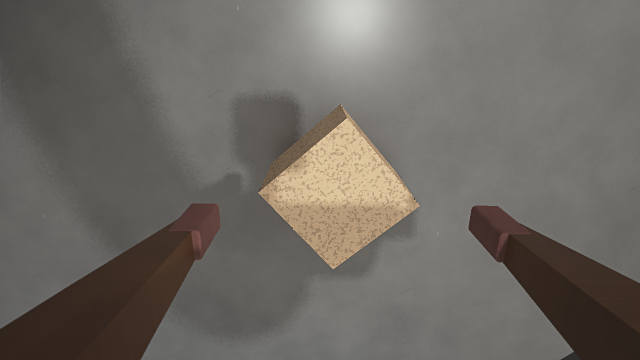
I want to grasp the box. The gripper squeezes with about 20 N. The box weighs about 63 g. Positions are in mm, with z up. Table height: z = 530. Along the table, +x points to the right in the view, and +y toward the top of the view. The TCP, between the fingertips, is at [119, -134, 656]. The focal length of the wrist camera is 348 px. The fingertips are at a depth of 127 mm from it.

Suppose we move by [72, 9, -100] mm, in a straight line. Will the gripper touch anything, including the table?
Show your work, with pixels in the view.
Path of the gripper's tip: [344, 217] to [449, 137]
Height above the table: 126 mm to 26 mm
After 82 mm, a finger hits the box at [323, 161].
Answer: Yes.
